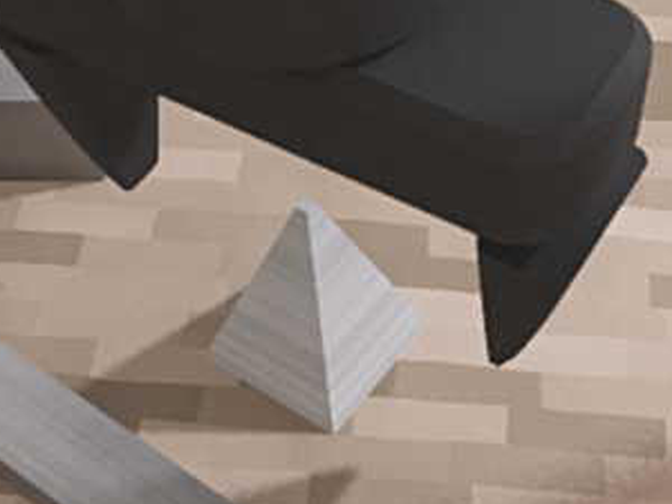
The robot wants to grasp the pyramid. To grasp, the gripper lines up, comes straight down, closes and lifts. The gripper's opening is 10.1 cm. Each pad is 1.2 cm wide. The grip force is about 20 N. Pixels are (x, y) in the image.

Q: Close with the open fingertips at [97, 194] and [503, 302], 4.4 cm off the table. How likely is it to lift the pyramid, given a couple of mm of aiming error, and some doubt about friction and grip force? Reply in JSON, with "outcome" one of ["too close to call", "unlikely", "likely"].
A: {"outcome": "too close to call"}
